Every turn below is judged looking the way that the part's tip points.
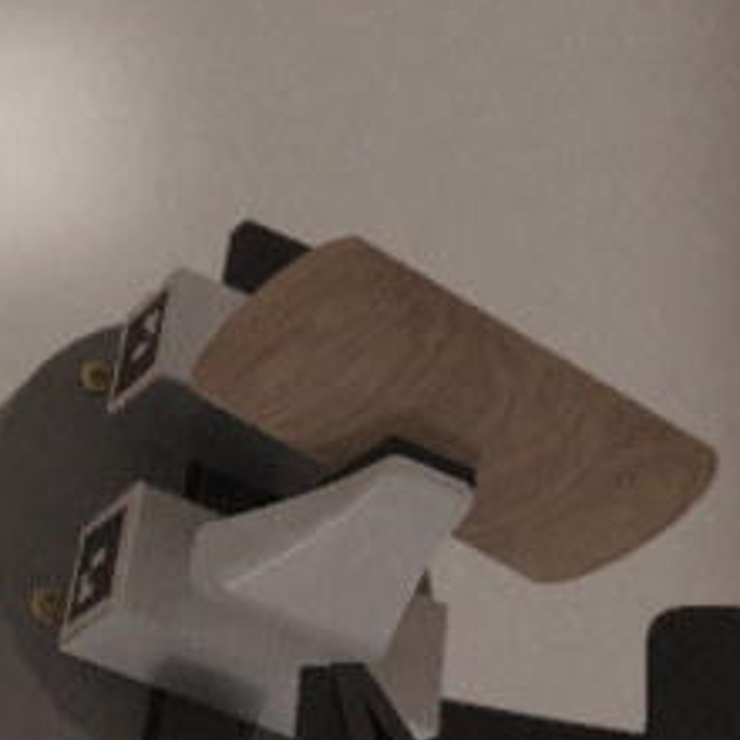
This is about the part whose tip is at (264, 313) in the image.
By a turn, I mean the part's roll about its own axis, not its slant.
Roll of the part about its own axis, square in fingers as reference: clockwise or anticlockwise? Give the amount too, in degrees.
Clockwise, 7 deg
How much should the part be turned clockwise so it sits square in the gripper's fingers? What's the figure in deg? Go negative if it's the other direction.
-7
